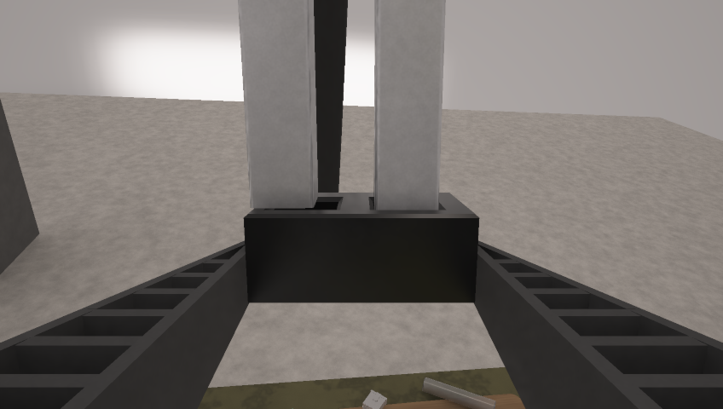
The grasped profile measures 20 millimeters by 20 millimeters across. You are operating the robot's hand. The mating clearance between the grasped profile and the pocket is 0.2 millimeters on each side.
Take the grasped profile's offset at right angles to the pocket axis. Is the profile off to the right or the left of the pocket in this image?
The left
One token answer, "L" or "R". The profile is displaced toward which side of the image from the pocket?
L
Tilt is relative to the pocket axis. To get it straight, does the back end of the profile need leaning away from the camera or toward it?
Away from the camera
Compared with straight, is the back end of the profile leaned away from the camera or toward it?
Toward the camera
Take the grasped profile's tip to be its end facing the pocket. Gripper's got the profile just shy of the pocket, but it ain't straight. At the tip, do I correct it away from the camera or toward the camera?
Toward
